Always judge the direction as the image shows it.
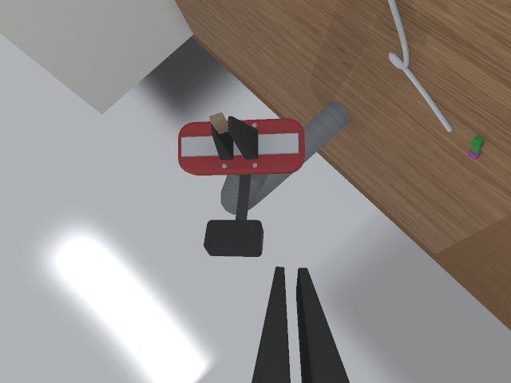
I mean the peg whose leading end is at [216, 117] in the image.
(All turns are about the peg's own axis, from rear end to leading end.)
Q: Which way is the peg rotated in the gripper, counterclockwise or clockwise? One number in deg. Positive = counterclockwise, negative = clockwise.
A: 16.4
